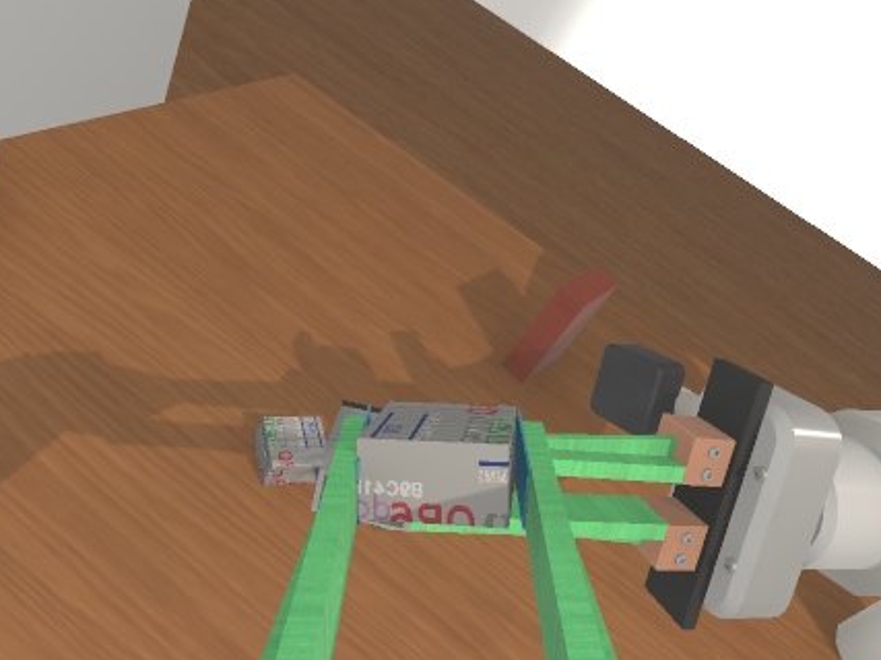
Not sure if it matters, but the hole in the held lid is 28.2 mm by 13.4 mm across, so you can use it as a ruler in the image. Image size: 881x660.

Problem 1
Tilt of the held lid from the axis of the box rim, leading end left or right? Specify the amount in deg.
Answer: right, 9°
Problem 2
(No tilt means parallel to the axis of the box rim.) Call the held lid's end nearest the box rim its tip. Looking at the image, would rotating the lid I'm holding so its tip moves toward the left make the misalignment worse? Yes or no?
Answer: No
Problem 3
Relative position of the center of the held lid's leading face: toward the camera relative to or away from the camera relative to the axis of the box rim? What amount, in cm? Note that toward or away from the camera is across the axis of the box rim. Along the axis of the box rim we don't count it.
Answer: toward, 2.2 cm
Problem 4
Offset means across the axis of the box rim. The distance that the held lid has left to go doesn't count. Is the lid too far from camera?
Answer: No
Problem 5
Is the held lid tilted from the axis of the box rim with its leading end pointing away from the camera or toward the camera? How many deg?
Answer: away, 5°
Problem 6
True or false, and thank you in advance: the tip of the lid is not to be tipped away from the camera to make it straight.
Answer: True
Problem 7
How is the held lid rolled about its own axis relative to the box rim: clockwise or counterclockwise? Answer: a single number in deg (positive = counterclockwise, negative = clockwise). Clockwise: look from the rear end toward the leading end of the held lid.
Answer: 14
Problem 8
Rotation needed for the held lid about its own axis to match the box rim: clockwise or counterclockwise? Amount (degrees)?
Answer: clockwise, 14°
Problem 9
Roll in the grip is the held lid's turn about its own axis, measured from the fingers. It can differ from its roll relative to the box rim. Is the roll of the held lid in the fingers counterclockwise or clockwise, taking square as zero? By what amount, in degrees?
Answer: counterclockwise, 2°
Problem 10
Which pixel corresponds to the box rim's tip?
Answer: (364, 501)
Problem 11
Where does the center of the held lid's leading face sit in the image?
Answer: (451, 437)
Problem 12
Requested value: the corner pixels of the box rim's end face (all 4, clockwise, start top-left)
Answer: (319, 469), (417, 491), (408, 531), (310, 511)
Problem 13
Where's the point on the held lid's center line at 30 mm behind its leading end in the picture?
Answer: (432, 480)
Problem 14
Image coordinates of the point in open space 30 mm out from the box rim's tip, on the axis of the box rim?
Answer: (349, 567)
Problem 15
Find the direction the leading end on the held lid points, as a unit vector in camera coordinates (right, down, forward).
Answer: [0.16, -0.07, 0.99]
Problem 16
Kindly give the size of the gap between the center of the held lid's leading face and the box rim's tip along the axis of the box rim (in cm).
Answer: 0.3 cm
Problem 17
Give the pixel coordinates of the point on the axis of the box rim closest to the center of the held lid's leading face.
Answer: (362, 507)
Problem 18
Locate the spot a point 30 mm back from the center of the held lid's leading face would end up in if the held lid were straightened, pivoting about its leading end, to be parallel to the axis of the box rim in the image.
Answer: (453, 494)
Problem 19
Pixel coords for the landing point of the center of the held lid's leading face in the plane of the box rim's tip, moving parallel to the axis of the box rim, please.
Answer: (451, 432)
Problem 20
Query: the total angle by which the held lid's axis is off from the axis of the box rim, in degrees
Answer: 10°
